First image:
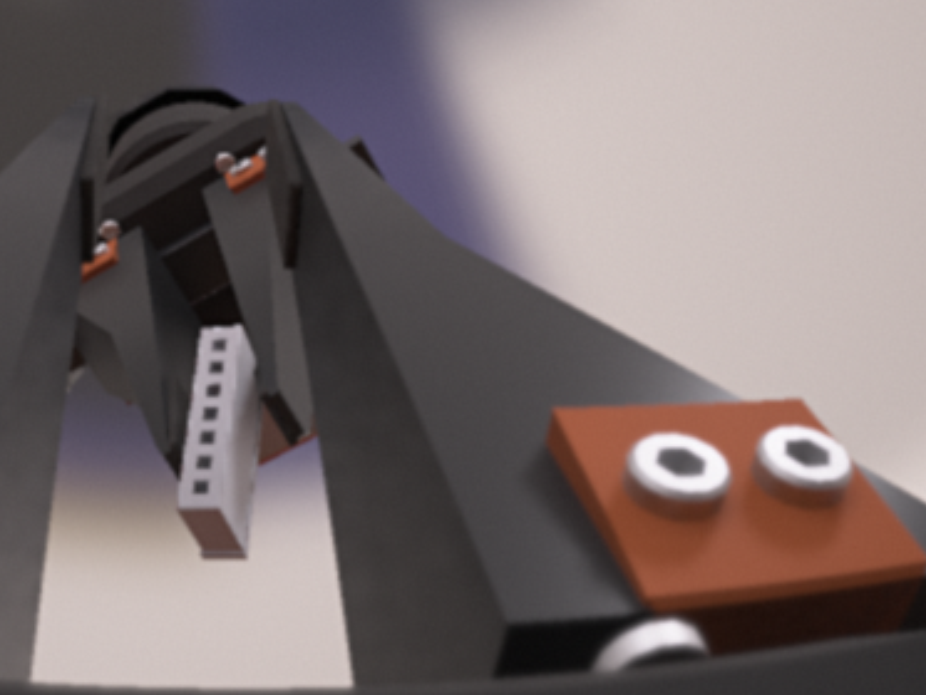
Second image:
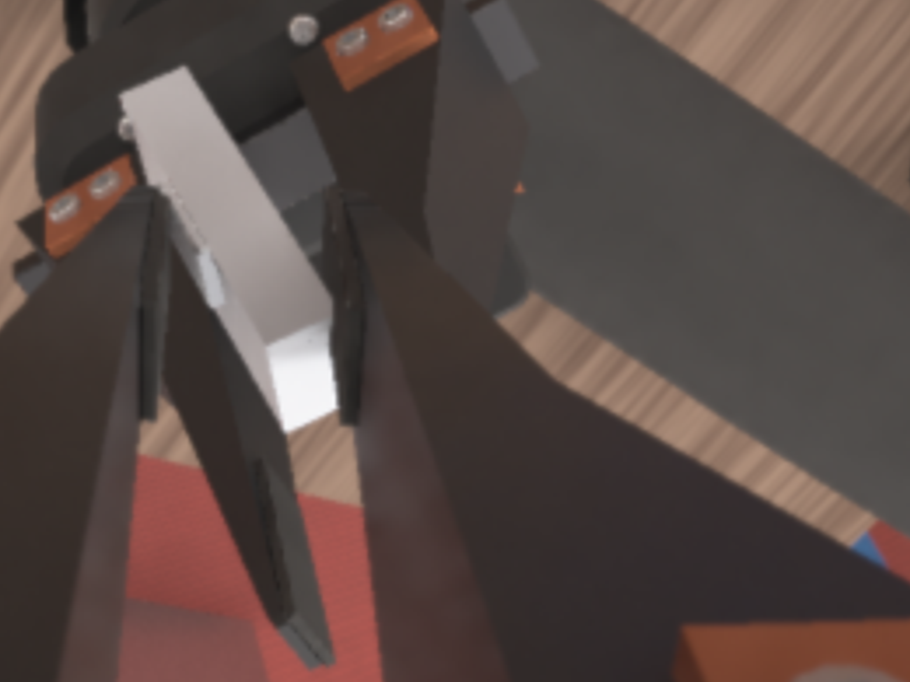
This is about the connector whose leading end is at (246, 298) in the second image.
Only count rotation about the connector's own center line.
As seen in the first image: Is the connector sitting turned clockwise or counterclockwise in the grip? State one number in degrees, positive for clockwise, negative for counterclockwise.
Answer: 25.7
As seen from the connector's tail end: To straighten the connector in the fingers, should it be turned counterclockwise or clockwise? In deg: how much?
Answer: 25.7° clockwise
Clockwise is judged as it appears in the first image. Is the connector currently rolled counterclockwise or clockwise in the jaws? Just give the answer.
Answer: clockwise
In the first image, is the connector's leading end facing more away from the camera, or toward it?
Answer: toward
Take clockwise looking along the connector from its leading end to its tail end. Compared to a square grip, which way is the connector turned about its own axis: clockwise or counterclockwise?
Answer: clockwise
